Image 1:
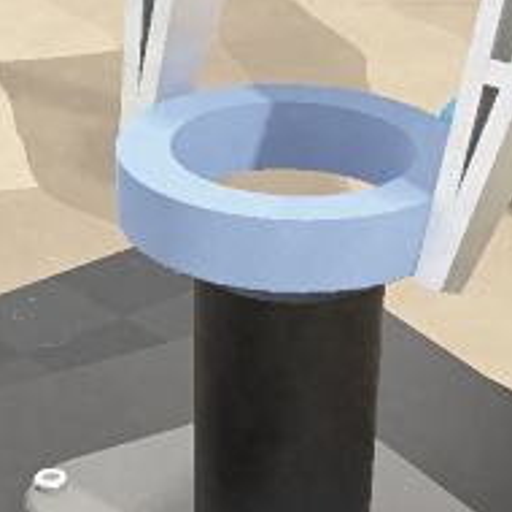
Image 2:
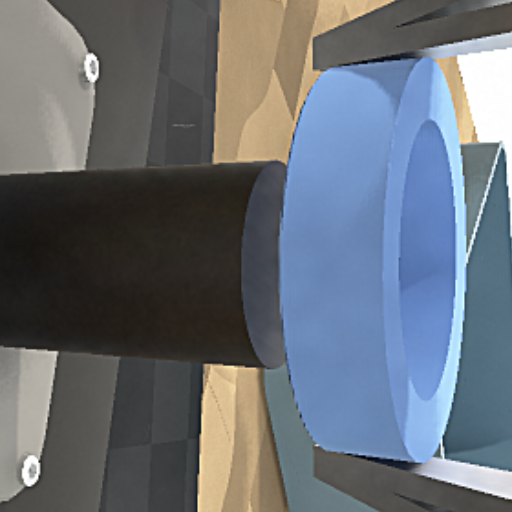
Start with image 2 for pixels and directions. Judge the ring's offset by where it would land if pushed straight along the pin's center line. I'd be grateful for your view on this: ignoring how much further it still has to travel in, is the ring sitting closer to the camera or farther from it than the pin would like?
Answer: farther

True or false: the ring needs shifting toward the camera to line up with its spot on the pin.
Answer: True

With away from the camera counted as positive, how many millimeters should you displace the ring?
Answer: -1.0 mm

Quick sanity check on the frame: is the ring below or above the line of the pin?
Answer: Above

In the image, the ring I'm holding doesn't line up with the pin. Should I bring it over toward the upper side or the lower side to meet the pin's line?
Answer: lower
